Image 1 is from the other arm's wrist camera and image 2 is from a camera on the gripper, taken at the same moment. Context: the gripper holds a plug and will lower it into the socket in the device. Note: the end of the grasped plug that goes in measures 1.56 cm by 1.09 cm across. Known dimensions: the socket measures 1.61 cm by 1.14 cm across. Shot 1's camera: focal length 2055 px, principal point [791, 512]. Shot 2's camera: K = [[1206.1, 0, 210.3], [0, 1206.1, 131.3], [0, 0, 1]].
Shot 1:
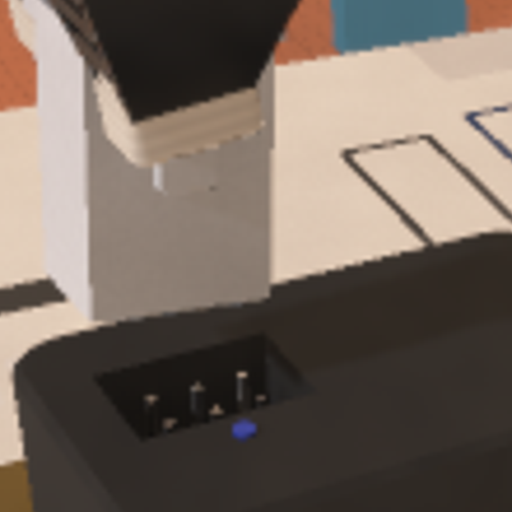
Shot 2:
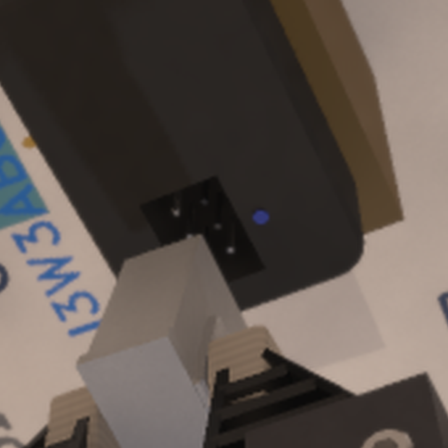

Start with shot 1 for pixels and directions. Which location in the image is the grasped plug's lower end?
[158, 287]

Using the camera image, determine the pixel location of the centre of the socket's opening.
[204, 384]

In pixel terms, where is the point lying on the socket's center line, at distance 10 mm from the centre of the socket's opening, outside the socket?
[195, 285]

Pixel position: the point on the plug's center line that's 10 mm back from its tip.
[157, 177]

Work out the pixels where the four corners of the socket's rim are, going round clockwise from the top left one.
[91, 376], [264, 332], [317, 392], [140, 441]

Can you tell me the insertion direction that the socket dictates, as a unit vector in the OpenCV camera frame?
[-0.09, 0.80, 0.59]

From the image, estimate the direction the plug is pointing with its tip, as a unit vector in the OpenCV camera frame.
[-0.14, 0.86, 0.49]

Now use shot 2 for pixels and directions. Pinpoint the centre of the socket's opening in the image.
[203, 237]

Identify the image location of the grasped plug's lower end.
[189, 295]

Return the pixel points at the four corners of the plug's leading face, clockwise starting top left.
[125, 259], [201, 232], [251, 332], [176, 355]

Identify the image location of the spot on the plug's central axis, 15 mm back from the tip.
[169, 361]

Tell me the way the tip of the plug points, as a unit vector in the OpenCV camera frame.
[0.14, -0.39, 0.91]

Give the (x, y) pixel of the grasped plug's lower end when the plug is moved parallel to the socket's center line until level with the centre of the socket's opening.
[192, 257]

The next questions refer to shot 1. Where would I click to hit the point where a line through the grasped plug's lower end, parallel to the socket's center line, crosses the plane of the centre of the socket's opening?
[168, 376]

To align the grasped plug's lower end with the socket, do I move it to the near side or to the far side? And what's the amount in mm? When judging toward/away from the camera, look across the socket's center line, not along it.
1.8 mm to the near side

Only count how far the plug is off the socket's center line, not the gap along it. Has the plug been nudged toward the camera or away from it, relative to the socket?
Away from it

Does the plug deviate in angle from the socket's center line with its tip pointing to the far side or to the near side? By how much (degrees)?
5.6° to the near side

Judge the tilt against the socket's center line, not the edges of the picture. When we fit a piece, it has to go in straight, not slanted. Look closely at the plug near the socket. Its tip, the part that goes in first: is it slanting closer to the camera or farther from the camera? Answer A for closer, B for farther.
A

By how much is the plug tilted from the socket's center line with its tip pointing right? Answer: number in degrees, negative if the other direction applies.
-4.8

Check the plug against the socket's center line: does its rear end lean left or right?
Right

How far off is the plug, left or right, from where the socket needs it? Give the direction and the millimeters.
3.0 mm left

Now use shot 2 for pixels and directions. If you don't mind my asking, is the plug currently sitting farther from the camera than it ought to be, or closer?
farther

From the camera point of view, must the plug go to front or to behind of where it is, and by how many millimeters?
To front, 3.3 mm

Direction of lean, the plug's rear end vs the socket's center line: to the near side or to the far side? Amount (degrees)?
3.8° to the near side
